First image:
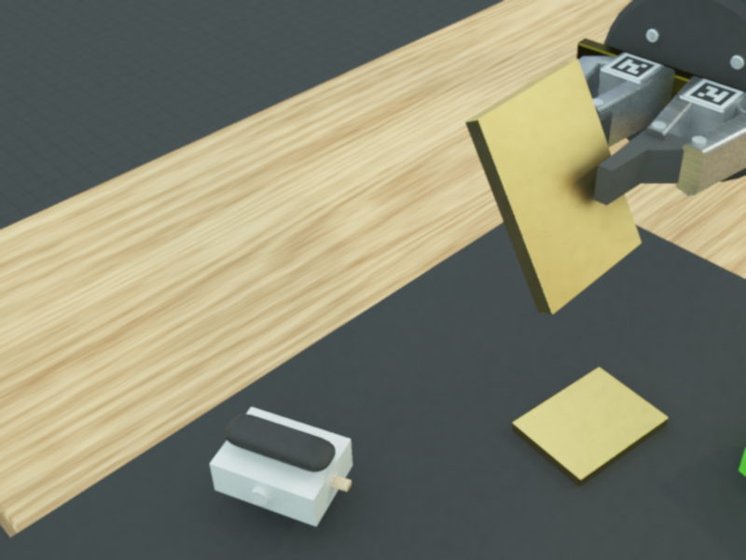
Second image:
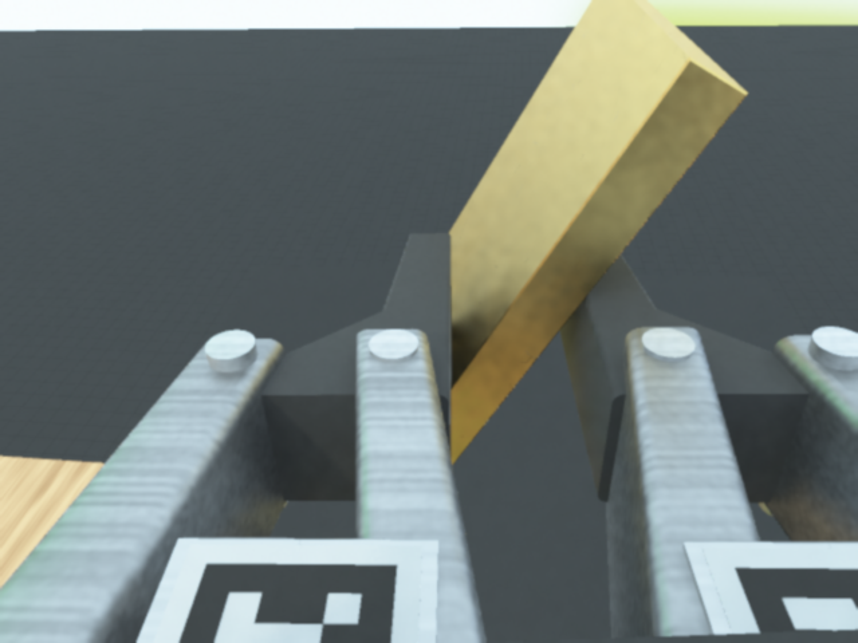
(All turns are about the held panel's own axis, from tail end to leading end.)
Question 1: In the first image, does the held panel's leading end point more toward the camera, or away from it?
toward
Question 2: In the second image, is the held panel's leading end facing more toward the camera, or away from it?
away
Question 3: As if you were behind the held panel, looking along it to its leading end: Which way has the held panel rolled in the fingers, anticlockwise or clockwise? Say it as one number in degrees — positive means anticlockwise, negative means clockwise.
-29
